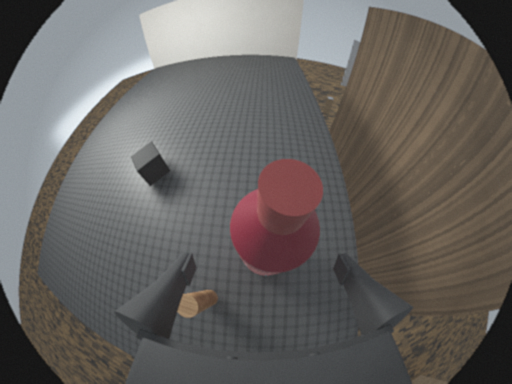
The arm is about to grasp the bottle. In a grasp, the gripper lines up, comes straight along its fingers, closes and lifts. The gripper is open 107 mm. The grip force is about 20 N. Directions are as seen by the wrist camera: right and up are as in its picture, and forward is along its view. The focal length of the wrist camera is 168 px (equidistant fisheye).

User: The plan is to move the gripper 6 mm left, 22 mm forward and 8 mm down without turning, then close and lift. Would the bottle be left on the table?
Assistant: Yes.

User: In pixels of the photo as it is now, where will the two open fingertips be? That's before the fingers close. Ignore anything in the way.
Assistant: (197, 259) and (317, 261)
